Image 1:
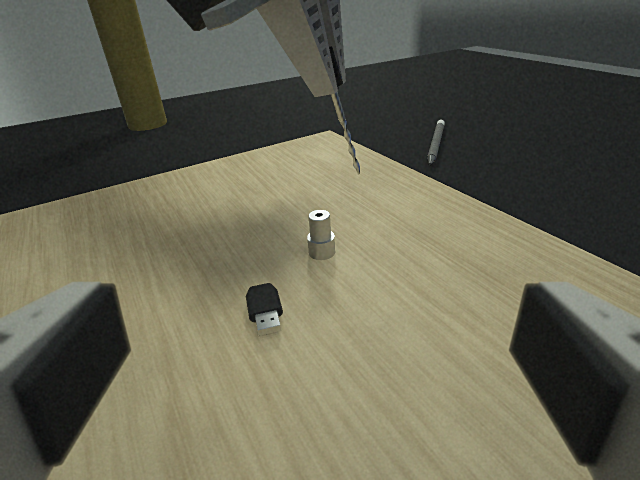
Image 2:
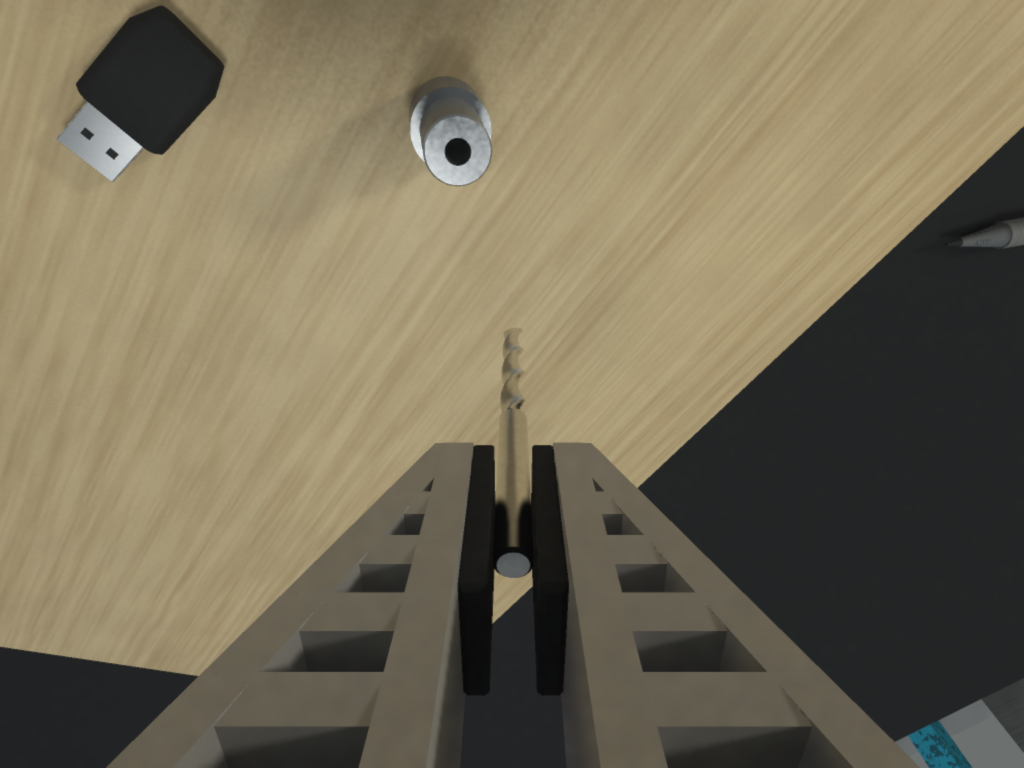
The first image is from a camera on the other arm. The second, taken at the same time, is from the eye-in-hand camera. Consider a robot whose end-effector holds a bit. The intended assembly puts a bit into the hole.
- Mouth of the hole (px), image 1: (319, 214)
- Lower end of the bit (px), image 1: (358, 173)
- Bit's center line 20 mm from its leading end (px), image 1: (349, 142)
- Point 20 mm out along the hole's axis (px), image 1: (316, 186)
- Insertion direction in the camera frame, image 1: [0.07, 0.84, 0.54]
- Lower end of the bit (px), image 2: (513, 332)
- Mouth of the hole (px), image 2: (458, 152)
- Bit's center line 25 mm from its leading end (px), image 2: (513, 391)
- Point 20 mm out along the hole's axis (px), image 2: (468, 184)
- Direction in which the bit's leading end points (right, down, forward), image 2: [0.00, -0.43, 0.90]
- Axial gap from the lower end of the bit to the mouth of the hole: 28.7 mm
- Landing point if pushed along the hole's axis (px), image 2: (492, 265)
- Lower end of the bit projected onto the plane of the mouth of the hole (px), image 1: (359, 215)
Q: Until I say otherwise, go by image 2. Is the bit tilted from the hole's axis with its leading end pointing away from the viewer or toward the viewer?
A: Away
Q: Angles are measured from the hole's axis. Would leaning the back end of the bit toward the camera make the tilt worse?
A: Yes
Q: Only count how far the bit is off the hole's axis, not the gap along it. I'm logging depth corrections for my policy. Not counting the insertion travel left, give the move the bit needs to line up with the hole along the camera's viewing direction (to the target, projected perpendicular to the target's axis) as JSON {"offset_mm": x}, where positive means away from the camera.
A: {"offset_mm": -25.6}
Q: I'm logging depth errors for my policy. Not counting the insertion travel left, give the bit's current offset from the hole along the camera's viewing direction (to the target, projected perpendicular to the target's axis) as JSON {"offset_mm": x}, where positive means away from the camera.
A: {"offset_mm": 25.6}
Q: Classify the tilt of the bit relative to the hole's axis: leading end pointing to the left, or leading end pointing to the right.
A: Right
